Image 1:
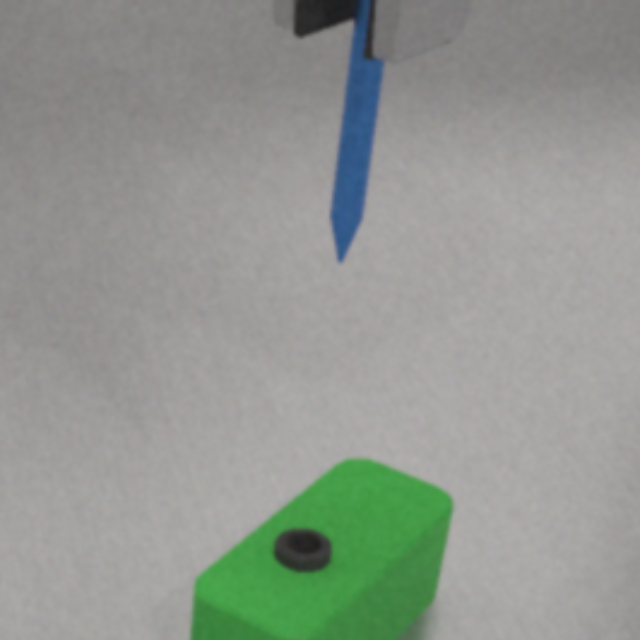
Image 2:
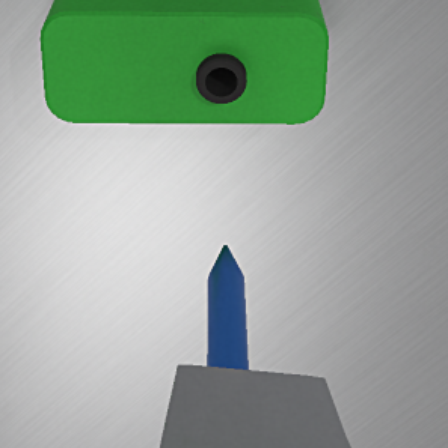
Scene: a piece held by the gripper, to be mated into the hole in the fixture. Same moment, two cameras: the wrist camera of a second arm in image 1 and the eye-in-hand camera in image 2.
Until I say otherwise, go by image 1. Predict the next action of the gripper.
It's lined up and straight, so push it straight in.
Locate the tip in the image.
x=340, y=262
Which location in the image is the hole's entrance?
x=303, y=543
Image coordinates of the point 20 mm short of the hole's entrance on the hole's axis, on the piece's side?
x=316, y=445
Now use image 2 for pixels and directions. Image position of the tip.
x=225, y=246
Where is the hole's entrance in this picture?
x=221, y=82
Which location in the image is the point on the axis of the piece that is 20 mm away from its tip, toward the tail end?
x=227, y=345
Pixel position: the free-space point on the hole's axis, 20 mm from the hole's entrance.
x=222, y=133
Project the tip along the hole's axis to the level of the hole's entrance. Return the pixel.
x=222, y=82
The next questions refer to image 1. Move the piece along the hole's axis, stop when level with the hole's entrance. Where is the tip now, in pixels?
x=303, y=543
